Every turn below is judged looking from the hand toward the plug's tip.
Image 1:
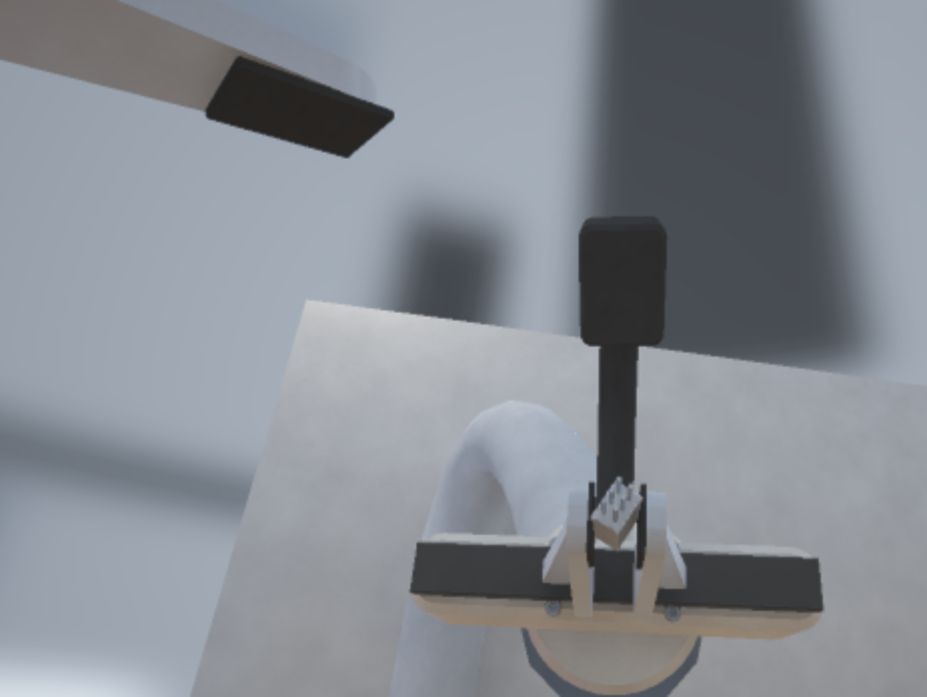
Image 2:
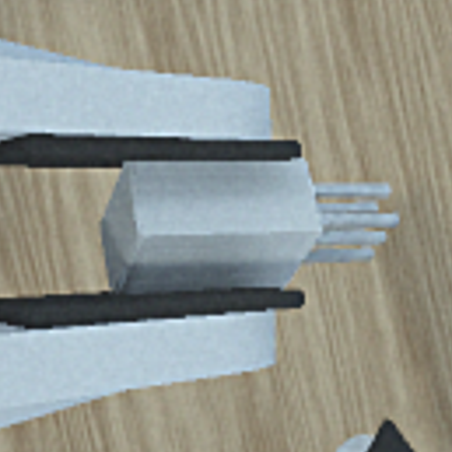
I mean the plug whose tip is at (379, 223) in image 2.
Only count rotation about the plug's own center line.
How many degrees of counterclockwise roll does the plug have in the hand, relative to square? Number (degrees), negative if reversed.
31
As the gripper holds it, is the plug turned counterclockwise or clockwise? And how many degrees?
31° counterclockwise
